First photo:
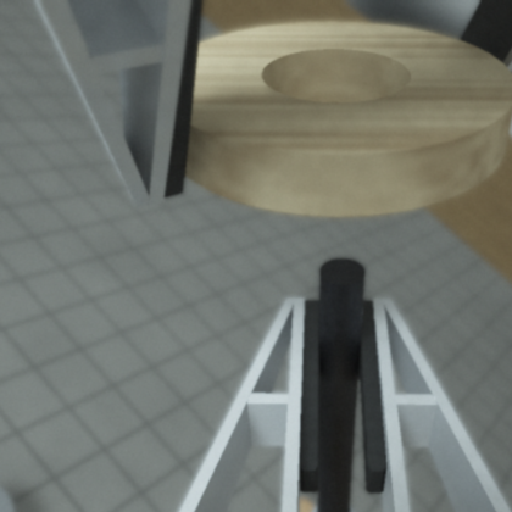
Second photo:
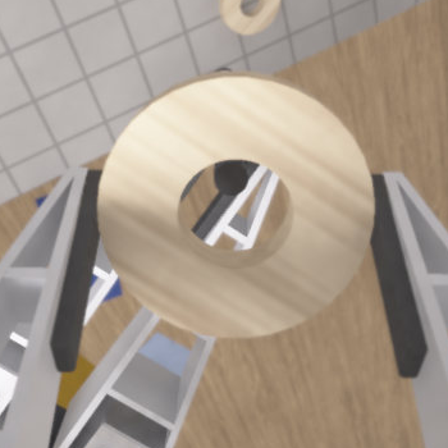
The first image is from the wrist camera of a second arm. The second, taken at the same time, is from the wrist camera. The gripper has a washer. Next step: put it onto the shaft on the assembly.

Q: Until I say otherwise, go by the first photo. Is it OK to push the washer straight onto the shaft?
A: Yes. It's lined up and straight, so push it straight on.
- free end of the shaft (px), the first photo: (342, 271)
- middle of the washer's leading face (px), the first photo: (334, 129)
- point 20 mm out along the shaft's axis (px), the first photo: (347, 127)
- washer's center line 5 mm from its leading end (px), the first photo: (335, 87)
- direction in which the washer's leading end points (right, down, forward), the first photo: [0.00, 0.78, 0.63]
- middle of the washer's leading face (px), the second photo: (234, 199)
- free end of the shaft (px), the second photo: (231, 179)
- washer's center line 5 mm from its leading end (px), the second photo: (235, 211)
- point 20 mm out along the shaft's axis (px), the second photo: (233, 219)
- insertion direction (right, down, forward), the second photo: [0.01, -0.28, 0.96]
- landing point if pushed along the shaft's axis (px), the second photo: (231, 165)
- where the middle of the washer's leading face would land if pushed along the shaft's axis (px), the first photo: (331, 261)

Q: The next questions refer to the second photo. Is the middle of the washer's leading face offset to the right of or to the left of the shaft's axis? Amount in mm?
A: 0 mm
